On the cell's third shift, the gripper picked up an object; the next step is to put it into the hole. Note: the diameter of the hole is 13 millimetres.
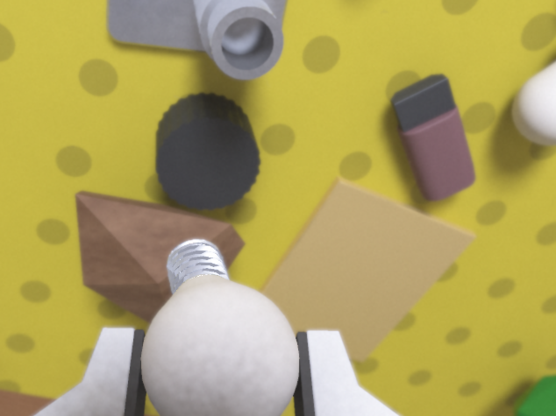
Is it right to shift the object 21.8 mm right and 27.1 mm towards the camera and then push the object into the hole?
Not yet. Swing the object's tail end 6° left, pivoting on its leading end. Then make that move, and guide it straight in.
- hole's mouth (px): [247, 44]
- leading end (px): [194, 260]
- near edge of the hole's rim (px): [243, 18]
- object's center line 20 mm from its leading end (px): [211, 328]
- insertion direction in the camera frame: [-0.08, -0.58, 0.81]
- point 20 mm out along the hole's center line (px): [259, 73]
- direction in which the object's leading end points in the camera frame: [-0.19, -0.57, 0.80]
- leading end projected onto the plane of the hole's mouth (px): [185, 157]
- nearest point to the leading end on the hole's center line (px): [280, 122]
